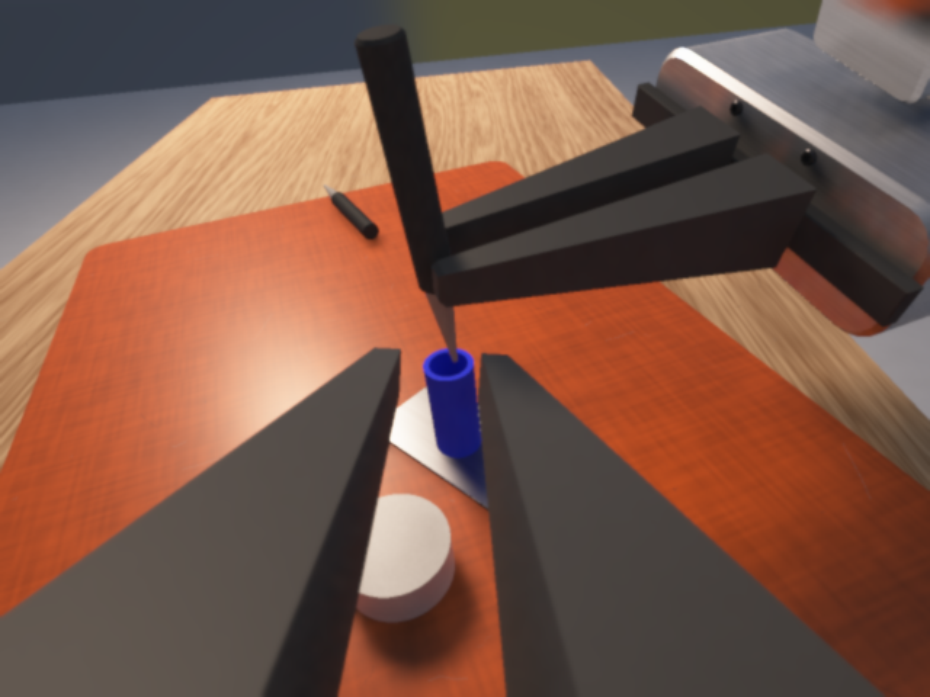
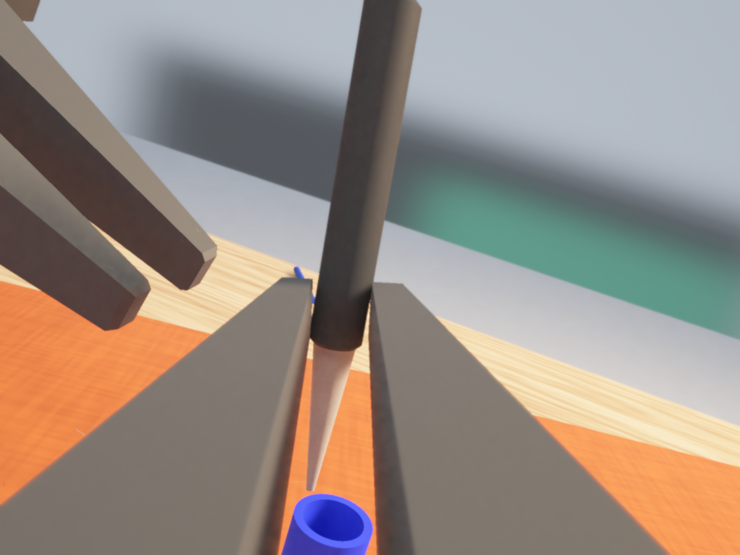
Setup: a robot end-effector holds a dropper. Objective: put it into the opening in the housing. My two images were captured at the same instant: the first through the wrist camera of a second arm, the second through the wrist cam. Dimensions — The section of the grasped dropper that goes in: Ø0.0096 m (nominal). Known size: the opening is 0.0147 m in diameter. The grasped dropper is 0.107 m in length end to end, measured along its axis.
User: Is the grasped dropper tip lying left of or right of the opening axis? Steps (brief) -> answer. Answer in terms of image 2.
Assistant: Tip at (310, 489), opening at (333, 519)
Gap along the axis ≈ 6.9 mm
Pushed straight in, it lands at (302, 514)
Its miss has a component of 31.1 px left
Scale that way ≈ 4.32 px/mm
Offset = 31.1 / 4.32 = 7.2 mm
=> left
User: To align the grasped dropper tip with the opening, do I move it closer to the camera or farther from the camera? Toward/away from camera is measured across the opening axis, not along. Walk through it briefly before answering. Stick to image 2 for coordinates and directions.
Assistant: Image 2: tip at (310, 489), opening at (333, 519)
Image 1: tip at (455, 360), opening at (448, 363)
Let g be the gap along the axis, d the offset away from image 2's camera, and s the offset to the right in image 2
s ≈ -7.2 mm
In image 2 it looks 4.5 mm out along the axis: 0.82 g + 0.58 d + 0.02 s = 4.5
In image 1 it looks 2.6 mm across the axis (right is positive): -0.99 d - 0.12 s = 2.6
Solving: g = 6.9 mm, d = -1.8 mm
=> farther
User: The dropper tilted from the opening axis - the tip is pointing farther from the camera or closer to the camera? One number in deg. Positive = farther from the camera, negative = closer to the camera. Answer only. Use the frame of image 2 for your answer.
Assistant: -5
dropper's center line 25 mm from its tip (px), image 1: (442, 307)
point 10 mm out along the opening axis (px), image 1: (445, 342)
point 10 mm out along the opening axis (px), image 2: (344, 483)
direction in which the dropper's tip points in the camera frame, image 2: [-0.17, 0.97, 0.17]
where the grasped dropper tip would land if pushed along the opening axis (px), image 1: (456, 374)
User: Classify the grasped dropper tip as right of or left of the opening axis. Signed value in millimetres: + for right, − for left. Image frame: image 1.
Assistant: 2.6
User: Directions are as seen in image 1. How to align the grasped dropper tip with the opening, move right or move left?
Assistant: left
